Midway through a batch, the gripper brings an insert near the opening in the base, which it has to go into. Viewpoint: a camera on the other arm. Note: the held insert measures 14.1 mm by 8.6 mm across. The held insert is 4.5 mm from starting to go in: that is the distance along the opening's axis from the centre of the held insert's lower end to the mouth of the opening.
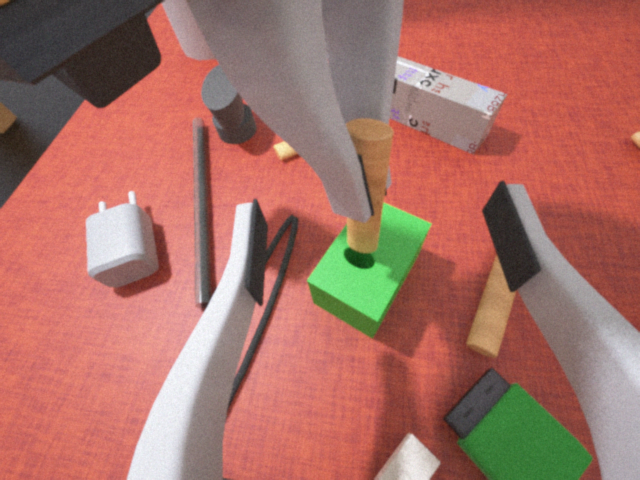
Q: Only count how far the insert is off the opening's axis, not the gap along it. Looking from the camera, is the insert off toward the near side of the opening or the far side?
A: Far side
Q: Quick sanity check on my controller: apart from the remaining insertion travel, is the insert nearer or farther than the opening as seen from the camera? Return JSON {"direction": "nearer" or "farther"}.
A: {"direction": "farther"}
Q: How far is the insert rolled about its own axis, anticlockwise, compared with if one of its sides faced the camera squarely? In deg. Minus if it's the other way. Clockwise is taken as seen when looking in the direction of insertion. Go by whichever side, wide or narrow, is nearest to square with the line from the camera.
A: -13
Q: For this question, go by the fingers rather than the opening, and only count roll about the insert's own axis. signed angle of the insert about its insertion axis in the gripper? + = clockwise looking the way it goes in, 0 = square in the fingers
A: -12°
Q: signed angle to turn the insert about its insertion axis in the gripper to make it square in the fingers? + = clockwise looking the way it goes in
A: +12°
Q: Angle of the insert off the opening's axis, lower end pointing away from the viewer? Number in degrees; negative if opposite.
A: 0
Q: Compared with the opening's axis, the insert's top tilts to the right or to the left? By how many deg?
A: Left, 1°
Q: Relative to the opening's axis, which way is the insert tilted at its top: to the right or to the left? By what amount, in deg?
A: Left, 1°
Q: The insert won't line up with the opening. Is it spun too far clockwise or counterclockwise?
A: It's spun 13° too far counterclockwise.
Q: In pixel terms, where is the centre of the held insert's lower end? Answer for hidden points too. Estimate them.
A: [362, 244]
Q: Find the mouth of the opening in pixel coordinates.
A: [359, 257]
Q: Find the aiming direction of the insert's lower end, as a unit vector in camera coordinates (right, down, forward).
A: [0.09, 0.50, 0.86]
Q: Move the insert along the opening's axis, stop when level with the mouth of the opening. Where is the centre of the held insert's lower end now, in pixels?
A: [361, 249]
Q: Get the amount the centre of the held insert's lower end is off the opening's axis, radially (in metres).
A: 0.004 m
